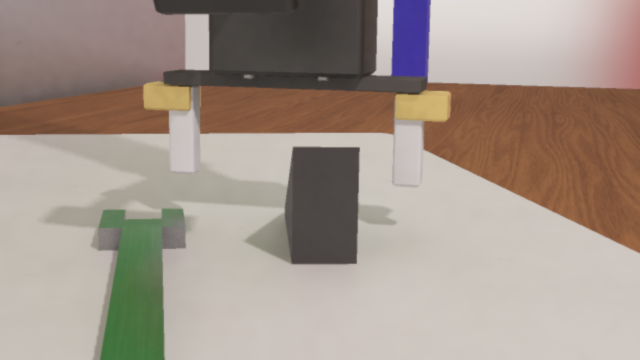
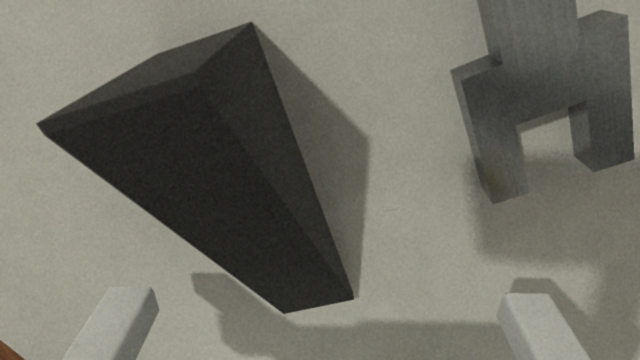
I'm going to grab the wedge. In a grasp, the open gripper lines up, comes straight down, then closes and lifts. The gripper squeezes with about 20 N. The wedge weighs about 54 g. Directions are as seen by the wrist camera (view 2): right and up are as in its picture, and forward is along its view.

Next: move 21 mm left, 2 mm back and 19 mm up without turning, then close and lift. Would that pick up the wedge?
Yes.

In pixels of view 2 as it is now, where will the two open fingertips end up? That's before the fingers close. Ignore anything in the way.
(80, 228) and (423, 232)

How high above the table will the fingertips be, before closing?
14 mm

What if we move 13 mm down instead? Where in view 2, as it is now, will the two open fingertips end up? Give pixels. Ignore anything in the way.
(158, 342) and (497, 348)
